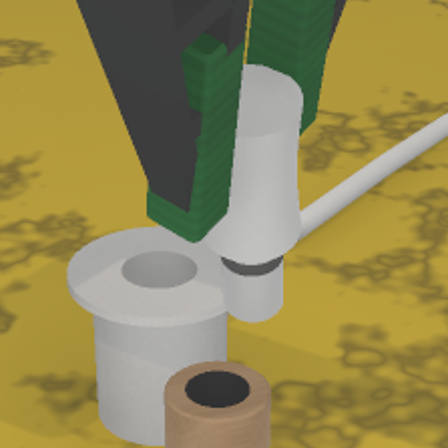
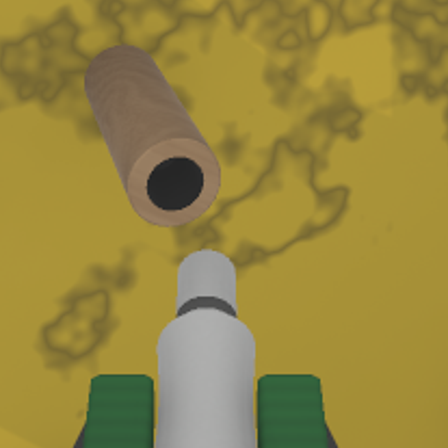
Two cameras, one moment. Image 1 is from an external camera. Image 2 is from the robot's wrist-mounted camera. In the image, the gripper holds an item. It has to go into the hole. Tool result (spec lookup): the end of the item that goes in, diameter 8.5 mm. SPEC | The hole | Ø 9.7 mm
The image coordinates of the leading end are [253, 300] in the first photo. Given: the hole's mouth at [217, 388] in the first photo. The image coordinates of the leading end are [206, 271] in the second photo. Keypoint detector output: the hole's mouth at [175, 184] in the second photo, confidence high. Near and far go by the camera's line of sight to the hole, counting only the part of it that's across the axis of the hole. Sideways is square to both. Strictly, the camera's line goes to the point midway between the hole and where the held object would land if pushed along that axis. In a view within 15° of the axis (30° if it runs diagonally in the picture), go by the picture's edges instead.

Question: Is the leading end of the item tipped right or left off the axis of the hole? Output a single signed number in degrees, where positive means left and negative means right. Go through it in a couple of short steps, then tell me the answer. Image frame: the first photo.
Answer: Leading end at [253, 300]
30 mm back along its center line: [249, 139]
If it were straight, that would be at [256, 98]
The difference has a component of 7.9 px left
At about 7.98 px/mm, that's 7.9 / 7.98 = 1.0 mm
Its tail end leans asin(1.0 / 30) = 2° that way, so its leading end points right
So: -2
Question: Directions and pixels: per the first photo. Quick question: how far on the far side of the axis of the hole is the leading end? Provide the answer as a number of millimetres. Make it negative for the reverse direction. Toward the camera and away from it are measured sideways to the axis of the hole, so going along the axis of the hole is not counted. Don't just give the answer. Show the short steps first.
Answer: The first photo: leading end at [253, 300], hole at [217, 388]
The second photo: leading end at [206, 271], hole at [175, 184]
Let g be the gap along the axis, d the offset away from the first photo's camera, and s the offset to the right in the first photo
s ≈ 5.0 mm
In the first photo it looks 12.4 mm out along the axis: 0.82 g + 0.57 d - 0.01 s = 12.4
In the second photo it looks -1.9 mm across the axis (right is positive): 0.98 d + 0.19 s = -1.9
Solving: g = 17.2 mm, d = -2.9 mm
So: -2.9
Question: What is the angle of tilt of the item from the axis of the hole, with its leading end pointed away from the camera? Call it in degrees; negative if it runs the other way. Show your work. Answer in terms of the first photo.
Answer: If it were straight, the item would be seen about 59° from end-on
It's seen about 41° from end-on
Its tail end leans 59 - 41 = 18° closer to the camera, so its leading end points farther from the camera
So: 18
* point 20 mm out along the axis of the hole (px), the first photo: [217, 271]
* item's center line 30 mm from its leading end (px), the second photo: [205, 446]
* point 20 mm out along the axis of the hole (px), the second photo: [208, 248]
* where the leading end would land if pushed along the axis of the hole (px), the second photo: [178, 215]
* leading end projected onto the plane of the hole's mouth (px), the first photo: [251, 400]
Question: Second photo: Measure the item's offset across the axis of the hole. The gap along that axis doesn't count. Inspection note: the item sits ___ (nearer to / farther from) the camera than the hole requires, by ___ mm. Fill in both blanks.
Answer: Farther from, 5.5 mm
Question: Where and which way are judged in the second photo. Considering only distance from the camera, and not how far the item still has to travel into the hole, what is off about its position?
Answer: It is too far from the camera
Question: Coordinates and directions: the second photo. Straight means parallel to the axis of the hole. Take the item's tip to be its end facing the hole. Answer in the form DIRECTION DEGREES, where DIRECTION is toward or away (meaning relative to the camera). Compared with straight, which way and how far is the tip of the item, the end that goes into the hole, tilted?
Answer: toward 2
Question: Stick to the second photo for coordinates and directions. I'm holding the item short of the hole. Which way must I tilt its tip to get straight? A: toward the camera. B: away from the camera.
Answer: B
